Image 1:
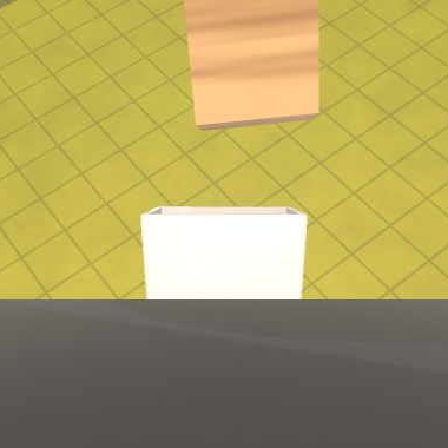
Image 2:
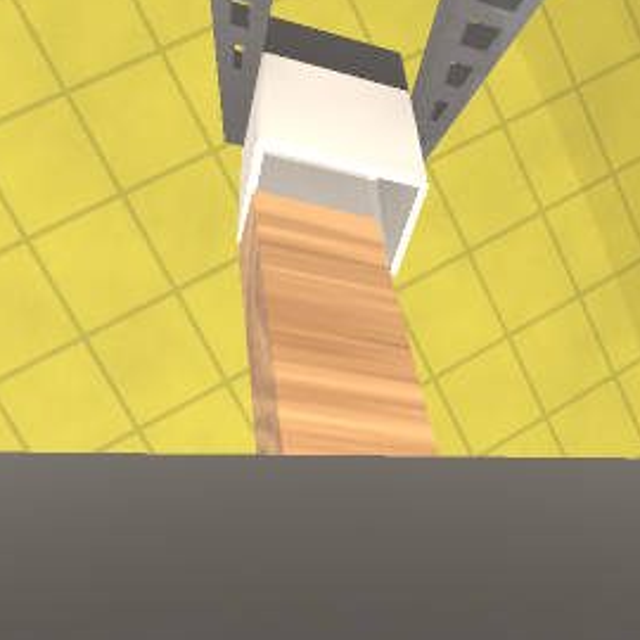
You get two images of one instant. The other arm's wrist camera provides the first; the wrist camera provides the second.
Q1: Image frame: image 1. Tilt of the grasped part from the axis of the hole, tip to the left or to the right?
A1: right
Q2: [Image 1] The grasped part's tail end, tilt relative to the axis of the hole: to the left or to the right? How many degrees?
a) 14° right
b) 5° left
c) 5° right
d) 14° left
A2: b
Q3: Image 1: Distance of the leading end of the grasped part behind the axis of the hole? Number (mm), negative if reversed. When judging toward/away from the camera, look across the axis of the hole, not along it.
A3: -4.8
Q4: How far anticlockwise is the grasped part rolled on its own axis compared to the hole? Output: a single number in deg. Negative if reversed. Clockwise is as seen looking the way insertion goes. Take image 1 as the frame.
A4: -3
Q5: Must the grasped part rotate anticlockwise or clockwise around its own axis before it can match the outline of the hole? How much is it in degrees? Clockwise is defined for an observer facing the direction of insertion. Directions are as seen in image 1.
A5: anticlockwise, 3°
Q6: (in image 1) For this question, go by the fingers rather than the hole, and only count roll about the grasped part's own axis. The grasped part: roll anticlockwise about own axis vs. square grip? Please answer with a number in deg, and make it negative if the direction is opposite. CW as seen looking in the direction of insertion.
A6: -19
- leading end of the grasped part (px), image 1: (256, 122)
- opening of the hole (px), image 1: (224, 210)
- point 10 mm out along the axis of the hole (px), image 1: (224, 161)
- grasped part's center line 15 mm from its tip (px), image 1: (251, 30)
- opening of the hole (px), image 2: (330, 214)
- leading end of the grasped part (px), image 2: (307, 233)
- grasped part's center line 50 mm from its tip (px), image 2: (342, 432)
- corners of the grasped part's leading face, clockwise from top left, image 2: (253, 189), (377, 219), (356, 272), (238, 247)
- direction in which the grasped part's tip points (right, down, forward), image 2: [-0.13, -0.79, 0.59]
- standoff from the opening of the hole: 16.9 mm
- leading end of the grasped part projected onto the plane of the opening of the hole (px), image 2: (305, 184)
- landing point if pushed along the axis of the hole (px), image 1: (253, 212)
